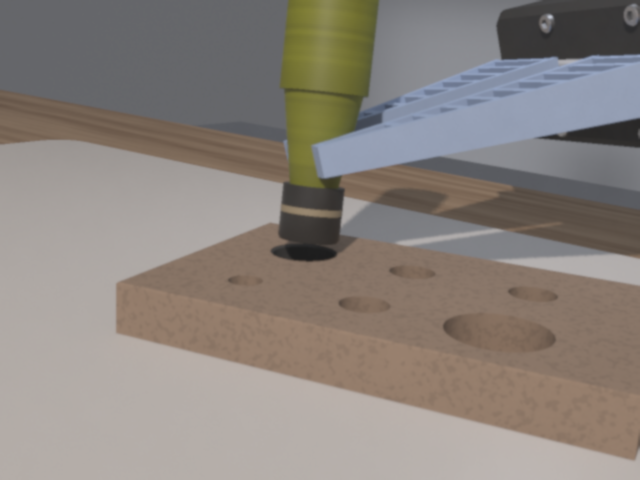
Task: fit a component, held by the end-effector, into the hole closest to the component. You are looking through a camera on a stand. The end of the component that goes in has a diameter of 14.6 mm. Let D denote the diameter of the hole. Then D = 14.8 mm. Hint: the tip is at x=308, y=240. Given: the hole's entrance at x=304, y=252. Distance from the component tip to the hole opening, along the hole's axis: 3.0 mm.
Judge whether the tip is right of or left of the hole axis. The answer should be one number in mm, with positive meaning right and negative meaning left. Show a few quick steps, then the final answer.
Tip at x=308, y=240, hole at x=304, y=252
Gap along the axis ≈ 3.0 mm
Pushed straight in, it lands at x=307, y=252
Its miss has a component of 3.7 px right
Scale that way ≈ 4.23 px/mm
Offset = 3.7 / 4.23 = 0.9 mm
=> 0.9

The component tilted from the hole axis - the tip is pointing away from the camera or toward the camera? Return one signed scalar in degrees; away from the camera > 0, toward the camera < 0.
-7

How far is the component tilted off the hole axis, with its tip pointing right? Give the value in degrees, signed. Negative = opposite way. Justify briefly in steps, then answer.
Tip at x=308, y=240
50 mm back along its center line: x=331, y=24
If it were straight, that would be at x=319, y=22
The difference has a component of 11.8 px right
At about 4.44 px/mm, that's 11.8 / 4.44 = 2.7 mm
Its top leans asin(2.7 / 50) = 3° that way, so its tip points left
=> -3

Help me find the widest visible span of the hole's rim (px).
62

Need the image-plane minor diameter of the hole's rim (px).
17

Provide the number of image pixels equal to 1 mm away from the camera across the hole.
1.1

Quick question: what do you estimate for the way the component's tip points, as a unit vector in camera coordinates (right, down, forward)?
[-0.11, 0.99, 0.13]

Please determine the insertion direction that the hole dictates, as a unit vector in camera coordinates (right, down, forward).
[-0.05, 0.97, 0.25]

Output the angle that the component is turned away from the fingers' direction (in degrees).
70

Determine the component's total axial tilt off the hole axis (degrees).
8
